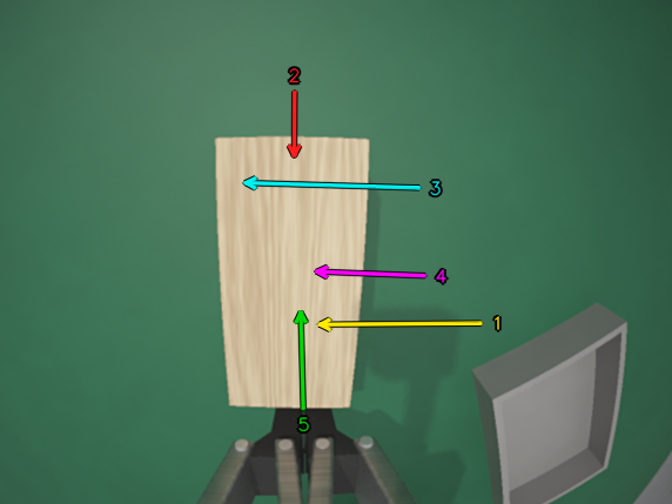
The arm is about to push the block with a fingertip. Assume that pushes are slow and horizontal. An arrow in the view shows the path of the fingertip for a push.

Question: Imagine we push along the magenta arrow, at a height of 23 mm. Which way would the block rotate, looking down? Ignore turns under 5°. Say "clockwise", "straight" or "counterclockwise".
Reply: straight

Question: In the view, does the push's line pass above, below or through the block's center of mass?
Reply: Through it

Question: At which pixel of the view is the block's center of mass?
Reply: (291, 269)

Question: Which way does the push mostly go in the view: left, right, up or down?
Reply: left
